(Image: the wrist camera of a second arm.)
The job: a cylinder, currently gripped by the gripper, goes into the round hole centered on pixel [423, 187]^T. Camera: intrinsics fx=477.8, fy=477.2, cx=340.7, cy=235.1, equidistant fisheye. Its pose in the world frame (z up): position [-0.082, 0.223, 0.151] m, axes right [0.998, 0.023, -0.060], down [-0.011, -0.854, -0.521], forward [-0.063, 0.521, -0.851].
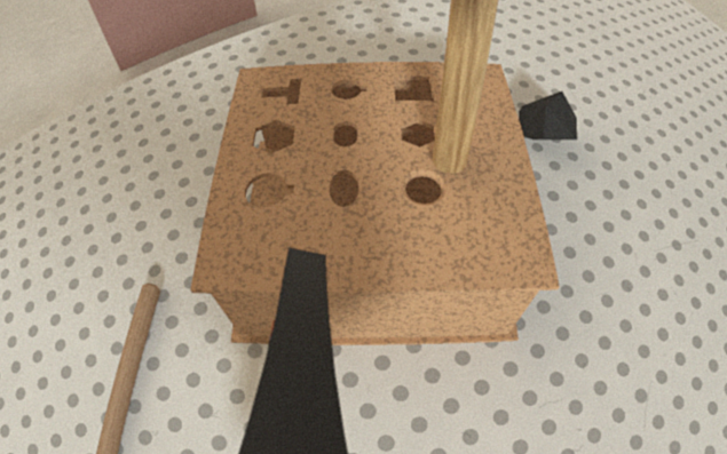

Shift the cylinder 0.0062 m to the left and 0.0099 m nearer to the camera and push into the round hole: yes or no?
Yes. It's already straight, so go ahead.
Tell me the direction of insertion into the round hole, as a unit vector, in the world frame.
[0.00, 0.00, -1.00]
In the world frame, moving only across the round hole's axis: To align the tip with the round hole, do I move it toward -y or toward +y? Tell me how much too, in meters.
-y, 0.0084 m
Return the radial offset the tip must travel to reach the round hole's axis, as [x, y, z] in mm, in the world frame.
[-8.2, -8.4, 0.0]
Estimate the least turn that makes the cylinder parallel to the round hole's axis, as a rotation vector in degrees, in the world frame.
[0, 0, 0]
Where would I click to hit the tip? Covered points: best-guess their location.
[449, 161]
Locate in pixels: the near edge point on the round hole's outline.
[421, 201]
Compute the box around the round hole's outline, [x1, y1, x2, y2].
[405, 172, 442, 201]
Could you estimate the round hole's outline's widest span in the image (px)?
37 px
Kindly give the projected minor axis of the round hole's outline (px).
29 px
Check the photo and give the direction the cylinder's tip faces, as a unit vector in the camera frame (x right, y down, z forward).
[0.06, 0.52, 0.85]
